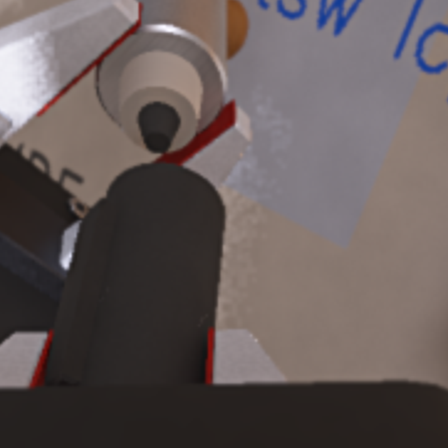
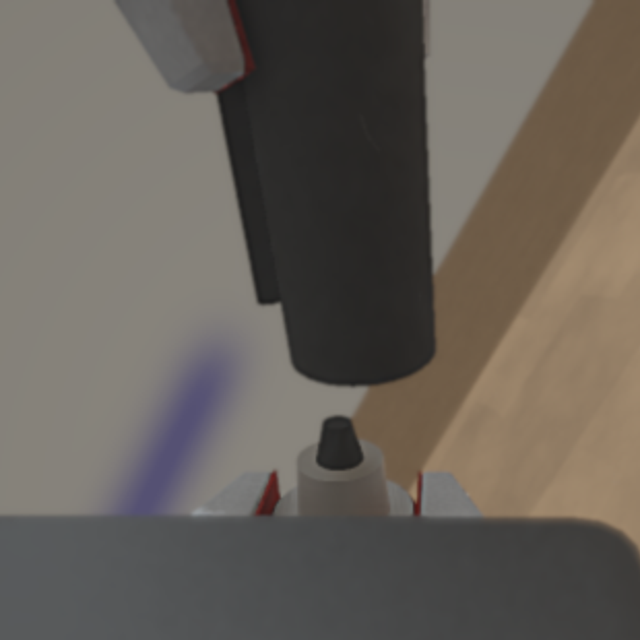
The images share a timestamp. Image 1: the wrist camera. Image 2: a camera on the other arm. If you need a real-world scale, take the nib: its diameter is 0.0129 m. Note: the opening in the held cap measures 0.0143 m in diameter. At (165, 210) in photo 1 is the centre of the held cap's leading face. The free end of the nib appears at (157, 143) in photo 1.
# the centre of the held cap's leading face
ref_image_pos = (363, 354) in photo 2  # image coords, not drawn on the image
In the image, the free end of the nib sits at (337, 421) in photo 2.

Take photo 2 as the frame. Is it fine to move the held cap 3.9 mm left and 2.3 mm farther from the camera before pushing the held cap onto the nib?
No. Swing the held cap's tail end 3° right and 3° farther from the camera, pivoting on its leading end. Then make that move, and push it straight on.
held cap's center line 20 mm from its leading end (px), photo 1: (149, 313)
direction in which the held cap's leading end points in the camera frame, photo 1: [0.03, -0.80, 0.60]
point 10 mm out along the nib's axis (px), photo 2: (330, 347)
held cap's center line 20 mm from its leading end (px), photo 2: (344, 170)
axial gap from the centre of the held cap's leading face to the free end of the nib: 9.9 mm
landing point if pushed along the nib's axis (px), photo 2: (367, 428)
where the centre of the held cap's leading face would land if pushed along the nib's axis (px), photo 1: (168, 167)

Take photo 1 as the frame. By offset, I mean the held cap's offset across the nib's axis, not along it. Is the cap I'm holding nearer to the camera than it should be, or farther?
It's farther than it should be.

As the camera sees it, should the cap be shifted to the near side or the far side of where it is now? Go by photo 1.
the near side
